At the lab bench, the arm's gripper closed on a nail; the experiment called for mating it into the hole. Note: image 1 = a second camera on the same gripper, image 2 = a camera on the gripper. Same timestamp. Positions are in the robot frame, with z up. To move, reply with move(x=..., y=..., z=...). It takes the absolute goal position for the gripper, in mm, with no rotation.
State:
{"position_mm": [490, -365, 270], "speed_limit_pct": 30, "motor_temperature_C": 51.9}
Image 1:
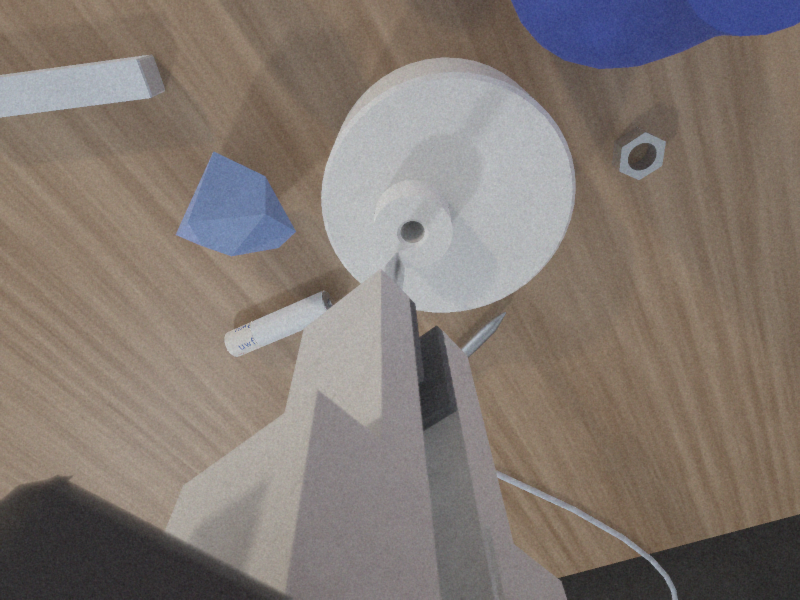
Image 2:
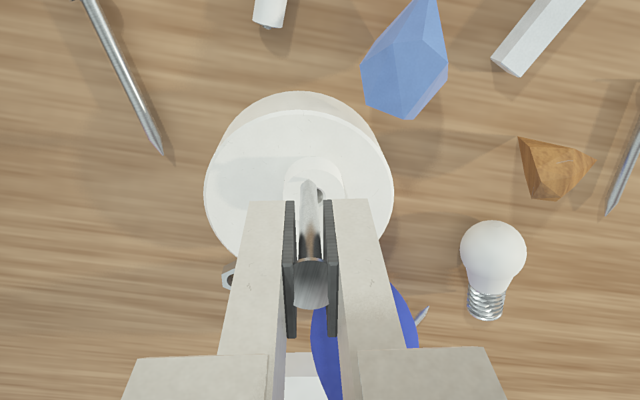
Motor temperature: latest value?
51.9 C

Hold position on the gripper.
move(x=490, y=-365, z=270)

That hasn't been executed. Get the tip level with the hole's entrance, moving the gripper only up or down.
move(x=490, y=-365, z=270)
